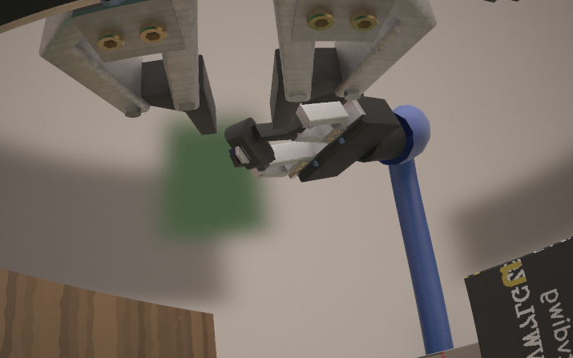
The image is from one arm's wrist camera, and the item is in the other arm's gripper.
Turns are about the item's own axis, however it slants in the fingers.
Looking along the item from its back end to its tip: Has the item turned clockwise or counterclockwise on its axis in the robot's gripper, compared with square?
counterclockwise
